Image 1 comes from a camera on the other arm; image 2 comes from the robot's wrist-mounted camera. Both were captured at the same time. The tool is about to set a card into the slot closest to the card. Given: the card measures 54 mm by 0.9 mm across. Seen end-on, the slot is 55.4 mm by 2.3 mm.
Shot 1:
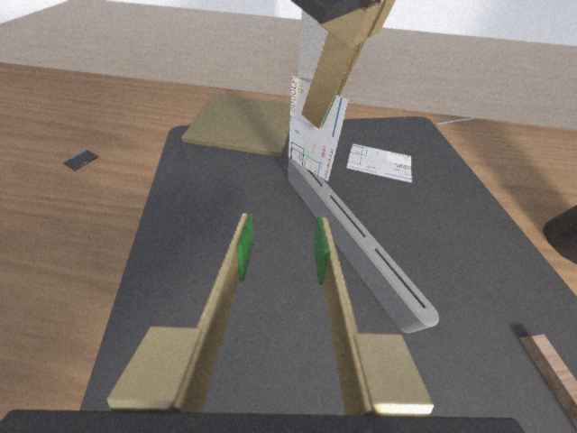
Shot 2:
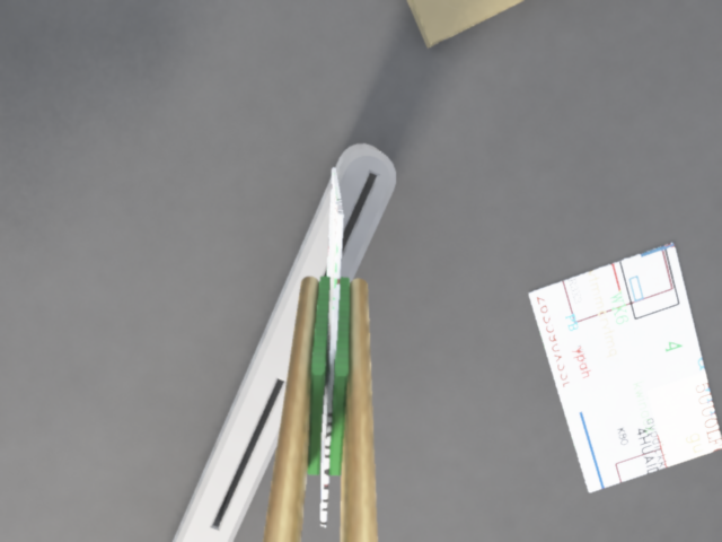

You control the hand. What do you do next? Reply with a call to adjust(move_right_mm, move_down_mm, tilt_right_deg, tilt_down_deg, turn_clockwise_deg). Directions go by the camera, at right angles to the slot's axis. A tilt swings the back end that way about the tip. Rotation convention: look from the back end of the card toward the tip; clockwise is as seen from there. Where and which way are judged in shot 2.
adjust(1.6, 0.2, -1, 0, 21)
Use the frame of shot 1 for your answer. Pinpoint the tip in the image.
(307, 168)
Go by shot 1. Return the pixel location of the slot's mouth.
(308, 169)
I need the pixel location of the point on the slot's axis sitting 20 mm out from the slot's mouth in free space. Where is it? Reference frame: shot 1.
(310, 154)
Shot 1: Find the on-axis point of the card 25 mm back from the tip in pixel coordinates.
(310, 150)
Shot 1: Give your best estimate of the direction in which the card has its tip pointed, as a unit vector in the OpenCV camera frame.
[-0.05, 0.58, 0.81]
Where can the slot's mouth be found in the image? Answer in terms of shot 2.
(334, 260)
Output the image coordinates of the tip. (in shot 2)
(329, 261)
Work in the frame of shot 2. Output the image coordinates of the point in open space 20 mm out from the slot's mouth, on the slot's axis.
(334, 277)
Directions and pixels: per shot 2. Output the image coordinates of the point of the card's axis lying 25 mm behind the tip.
(329, 283)
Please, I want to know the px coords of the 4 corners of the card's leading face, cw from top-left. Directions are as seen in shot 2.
(332, 172), (335, 172), (326, 344), (323, 344)
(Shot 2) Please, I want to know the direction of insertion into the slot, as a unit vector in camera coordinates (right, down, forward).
[-0.04, -0.23, 0.97]
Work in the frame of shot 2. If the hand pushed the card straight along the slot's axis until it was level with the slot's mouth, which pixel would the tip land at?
(329, 260)
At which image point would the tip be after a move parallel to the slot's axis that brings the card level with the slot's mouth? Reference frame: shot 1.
(307, 169)
